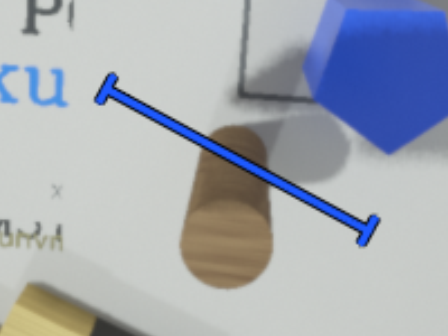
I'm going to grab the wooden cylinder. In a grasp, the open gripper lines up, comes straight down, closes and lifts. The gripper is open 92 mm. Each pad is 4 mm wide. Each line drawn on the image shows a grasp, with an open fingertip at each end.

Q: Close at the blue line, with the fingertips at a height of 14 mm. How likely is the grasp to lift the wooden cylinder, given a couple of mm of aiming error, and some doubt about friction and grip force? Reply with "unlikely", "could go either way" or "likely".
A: likely
